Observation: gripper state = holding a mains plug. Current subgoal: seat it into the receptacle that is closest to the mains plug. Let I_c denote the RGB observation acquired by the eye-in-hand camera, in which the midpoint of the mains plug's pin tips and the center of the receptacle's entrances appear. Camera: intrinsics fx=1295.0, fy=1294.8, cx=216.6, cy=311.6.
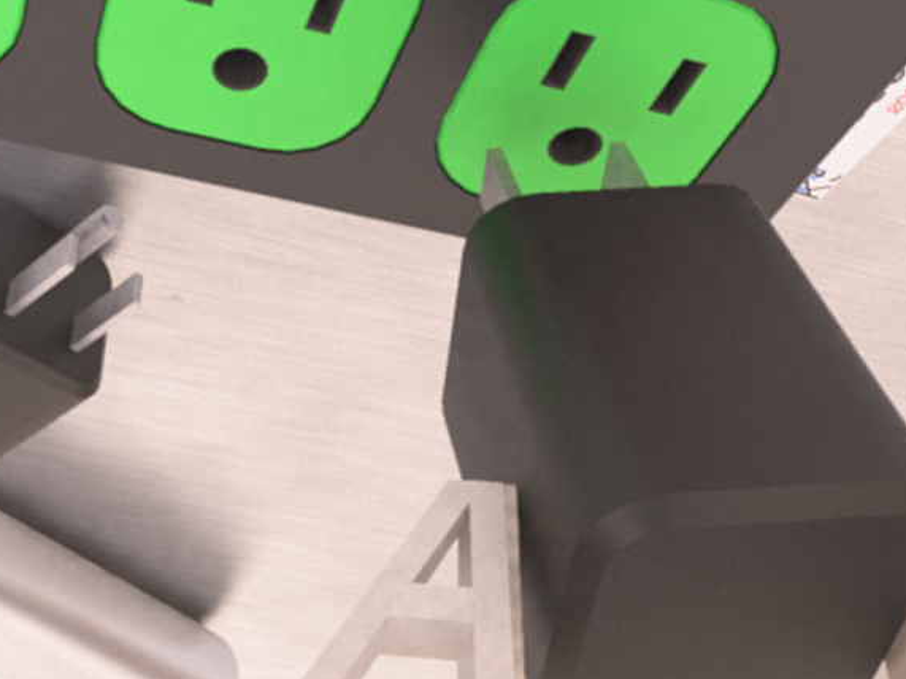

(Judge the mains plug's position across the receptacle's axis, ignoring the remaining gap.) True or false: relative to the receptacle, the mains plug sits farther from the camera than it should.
True
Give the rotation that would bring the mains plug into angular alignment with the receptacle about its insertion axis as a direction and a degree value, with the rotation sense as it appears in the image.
clockwise 15 deg
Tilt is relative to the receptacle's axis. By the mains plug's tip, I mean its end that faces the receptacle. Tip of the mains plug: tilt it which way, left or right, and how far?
10° to the right
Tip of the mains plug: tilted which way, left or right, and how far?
10° to the left
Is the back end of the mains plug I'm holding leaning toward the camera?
Yes.
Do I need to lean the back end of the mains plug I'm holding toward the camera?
No.
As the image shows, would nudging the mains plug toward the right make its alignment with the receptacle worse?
No
